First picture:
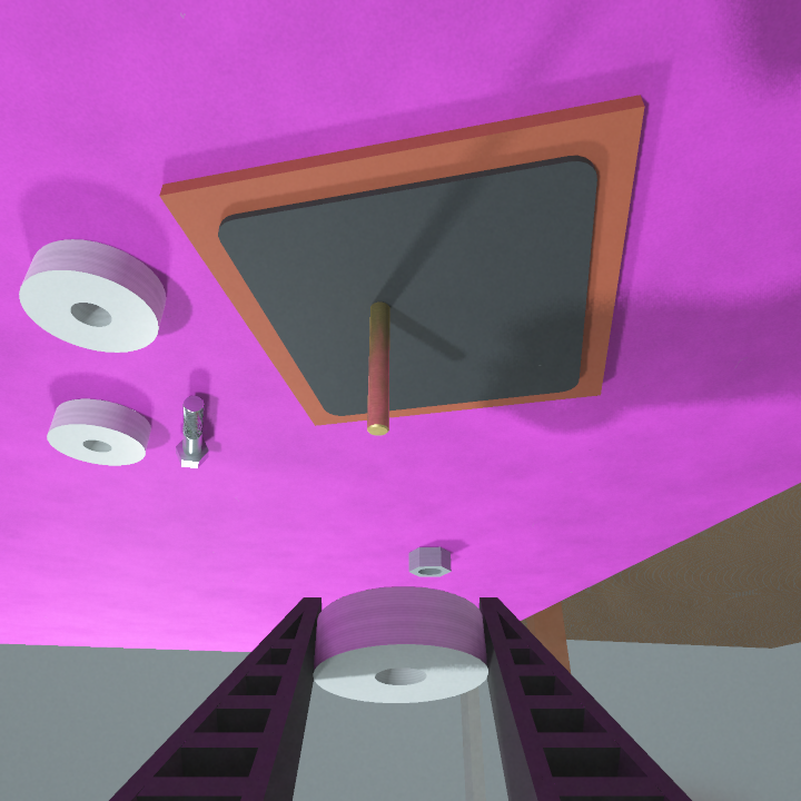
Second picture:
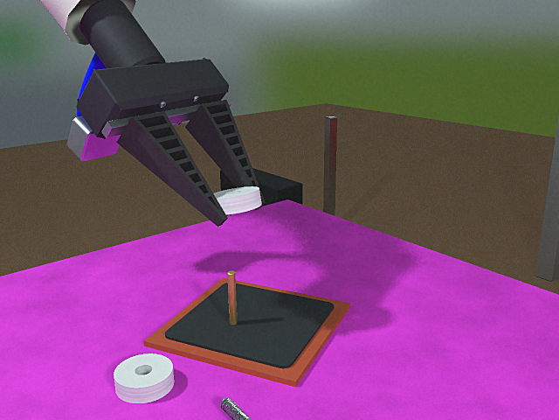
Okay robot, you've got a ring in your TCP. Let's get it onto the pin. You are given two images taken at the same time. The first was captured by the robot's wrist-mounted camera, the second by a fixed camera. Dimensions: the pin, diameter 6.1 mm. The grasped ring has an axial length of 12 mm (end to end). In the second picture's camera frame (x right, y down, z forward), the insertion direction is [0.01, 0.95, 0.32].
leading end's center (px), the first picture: [400, 622]
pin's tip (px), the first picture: [378, 431]
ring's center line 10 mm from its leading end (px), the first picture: [400, 666]
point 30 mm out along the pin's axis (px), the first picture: [376, 538]
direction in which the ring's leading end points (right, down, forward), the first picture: [-0.02, -0.74, 0.68]
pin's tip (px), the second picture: [231, 272]
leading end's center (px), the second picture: [236, 208]
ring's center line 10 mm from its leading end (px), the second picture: [233, 195]
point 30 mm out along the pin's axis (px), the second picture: [229, 235]
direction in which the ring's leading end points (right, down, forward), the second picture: [0.16, 0.97, 0.20]
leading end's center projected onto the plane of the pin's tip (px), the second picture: [238, 270]
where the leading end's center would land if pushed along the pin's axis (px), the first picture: [399, 434]
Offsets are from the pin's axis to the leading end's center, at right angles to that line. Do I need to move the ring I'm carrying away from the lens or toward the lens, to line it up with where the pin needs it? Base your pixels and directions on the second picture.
I need to move it toward the lens.
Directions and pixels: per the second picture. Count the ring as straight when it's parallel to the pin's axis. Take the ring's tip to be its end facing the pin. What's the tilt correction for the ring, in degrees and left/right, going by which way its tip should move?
8° left
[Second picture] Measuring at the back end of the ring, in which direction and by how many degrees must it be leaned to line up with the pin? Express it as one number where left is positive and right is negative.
-8°
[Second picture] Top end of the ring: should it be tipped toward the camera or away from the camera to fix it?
toward
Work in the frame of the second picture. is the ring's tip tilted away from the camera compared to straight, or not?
no
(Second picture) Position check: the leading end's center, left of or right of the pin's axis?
right
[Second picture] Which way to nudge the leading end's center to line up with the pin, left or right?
left
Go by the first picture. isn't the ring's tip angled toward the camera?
no
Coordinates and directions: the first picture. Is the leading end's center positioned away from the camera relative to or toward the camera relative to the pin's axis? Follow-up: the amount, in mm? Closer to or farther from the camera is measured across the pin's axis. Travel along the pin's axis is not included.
away, 2.0 mm
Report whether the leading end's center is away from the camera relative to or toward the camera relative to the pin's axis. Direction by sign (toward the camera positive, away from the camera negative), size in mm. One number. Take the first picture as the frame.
-2.0
